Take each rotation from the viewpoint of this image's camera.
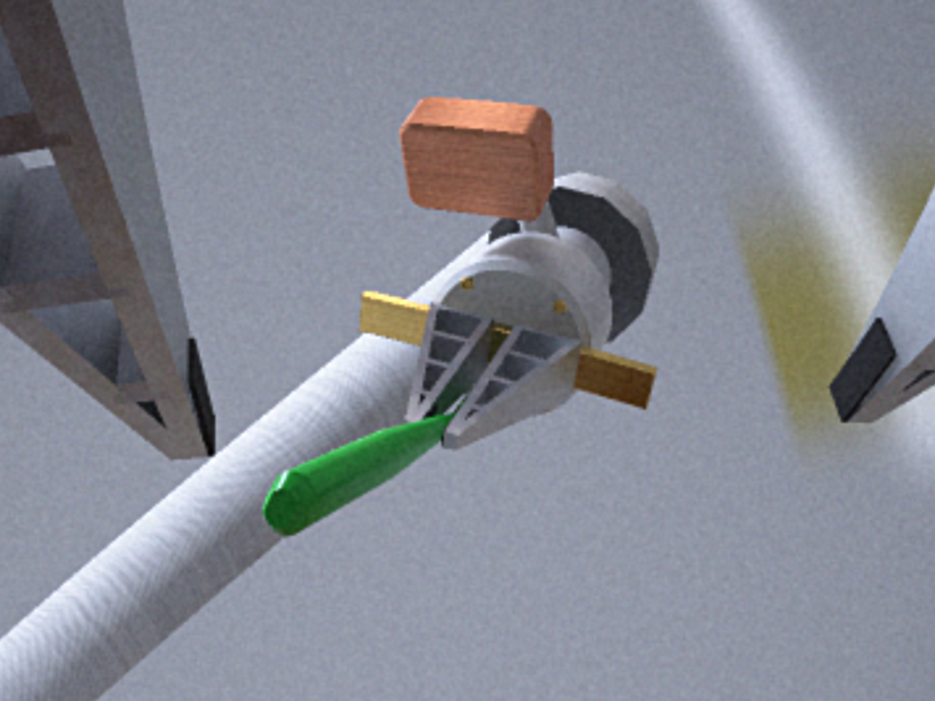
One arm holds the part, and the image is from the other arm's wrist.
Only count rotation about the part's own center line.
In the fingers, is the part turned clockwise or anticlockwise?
Clockwise
